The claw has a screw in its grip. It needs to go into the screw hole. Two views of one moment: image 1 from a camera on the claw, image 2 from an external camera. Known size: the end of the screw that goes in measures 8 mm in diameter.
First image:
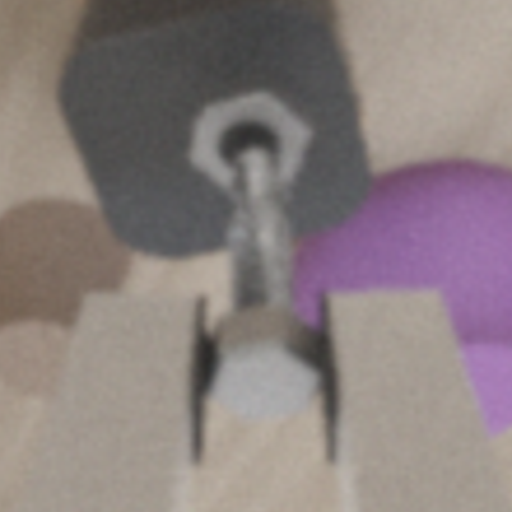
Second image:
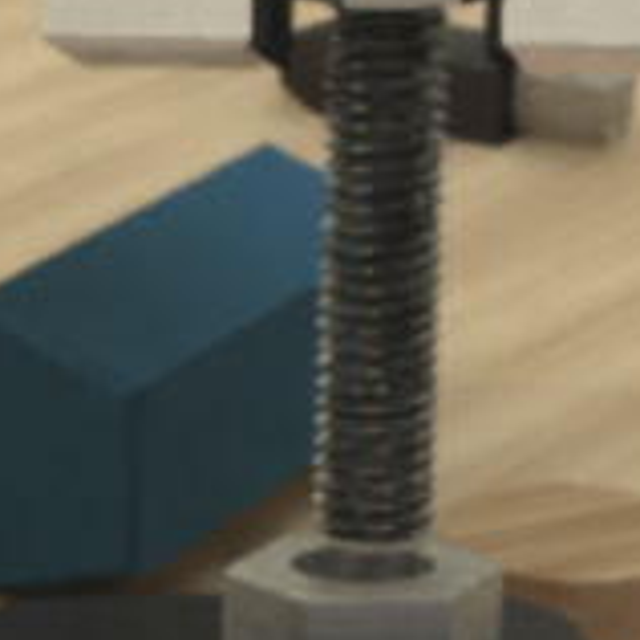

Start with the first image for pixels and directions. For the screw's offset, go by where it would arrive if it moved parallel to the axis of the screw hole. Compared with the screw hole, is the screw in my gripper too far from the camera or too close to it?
It's too far from the camera.
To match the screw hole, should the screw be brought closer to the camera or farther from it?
Closer
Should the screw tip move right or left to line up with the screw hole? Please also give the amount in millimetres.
1.0 mm left
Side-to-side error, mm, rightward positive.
1.0 mm
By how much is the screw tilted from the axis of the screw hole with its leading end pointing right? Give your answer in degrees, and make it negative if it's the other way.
-1
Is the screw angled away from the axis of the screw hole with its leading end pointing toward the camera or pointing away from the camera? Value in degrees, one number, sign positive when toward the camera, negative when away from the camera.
0
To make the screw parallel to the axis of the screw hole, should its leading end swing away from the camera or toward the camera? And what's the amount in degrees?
0°
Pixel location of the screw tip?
[256, 171]
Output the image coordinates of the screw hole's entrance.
[249, 147]
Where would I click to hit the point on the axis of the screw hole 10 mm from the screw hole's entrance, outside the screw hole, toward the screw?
[249, 187]
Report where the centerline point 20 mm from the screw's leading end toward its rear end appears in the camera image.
[259, 261]
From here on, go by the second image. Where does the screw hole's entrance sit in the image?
[362, 563]
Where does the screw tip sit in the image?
[372, 539]
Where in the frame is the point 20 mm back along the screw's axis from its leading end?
[381, 233]
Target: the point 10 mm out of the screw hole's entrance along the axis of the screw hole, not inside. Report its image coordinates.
[364, 413]
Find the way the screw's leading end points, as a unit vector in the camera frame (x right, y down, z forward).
[0.00, 0.97, 0.24]
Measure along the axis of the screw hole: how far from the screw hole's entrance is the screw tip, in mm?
2.4 mm
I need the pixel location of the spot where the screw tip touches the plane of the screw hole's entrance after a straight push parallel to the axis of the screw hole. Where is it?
[372, 575]
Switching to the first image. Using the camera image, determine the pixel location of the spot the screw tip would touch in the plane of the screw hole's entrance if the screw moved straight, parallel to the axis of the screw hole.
[256, 162]
